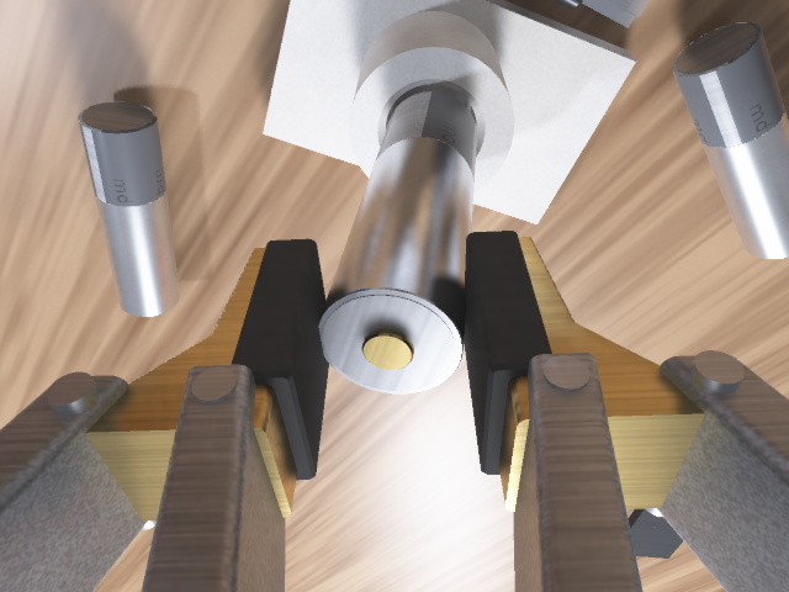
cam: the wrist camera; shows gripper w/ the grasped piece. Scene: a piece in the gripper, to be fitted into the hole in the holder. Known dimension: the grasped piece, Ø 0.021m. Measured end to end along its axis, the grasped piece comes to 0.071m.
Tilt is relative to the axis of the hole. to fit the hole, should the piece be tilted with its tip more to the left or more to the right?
left
